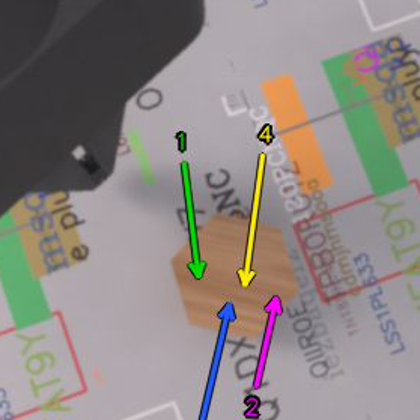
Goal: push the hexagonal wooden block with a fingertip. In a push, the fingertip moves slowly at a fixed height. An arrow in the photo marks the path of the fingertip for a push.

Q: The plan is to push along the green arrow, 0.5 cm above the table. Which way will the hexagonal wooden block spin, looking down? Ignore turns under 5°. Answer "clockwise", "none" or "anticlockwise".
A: anticlockwise
